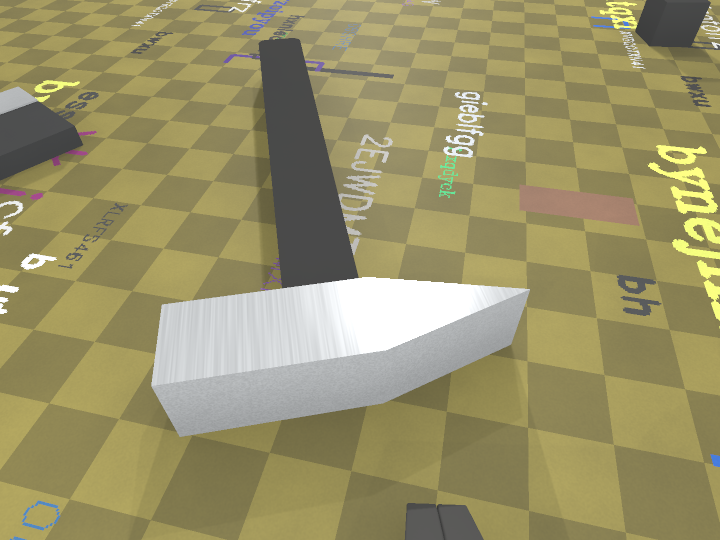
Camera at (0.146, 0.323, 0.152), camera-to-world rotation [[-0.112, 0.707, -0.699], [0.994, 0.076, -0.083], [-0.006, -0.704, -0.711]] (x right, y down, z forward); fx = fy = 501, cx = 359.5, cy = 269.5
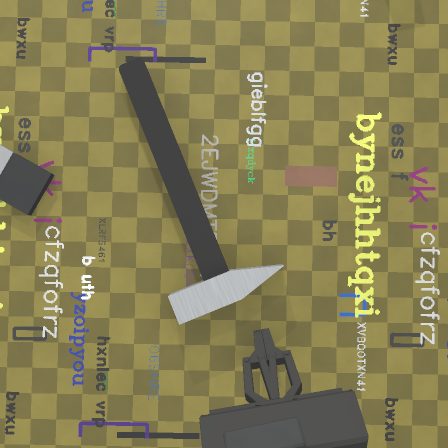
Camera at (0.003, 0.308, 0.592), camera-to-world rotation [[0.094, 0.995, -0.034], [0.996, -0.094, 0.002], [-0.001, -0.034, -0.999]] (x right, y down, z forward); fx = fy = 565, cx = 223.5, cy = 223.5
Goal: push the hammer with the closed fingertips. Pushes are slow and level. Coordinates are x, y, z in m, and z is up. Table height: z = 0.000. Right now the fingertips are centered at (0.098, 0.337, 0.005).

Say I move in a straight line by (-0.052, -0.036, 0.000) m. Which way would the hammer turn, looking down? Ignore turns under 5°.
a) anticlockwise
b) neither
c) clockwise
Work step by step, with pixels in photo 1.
The push goes from (436, 526) to (333, 356).
In photo 1, it goes mostly up.
The center of mass is at (314, 314). Projected to the push's height, it's at (316, 331).
The push's line passes through the center of mass.
Pushing up, through the center of mass, slides it with almost no turn.
Answer: b
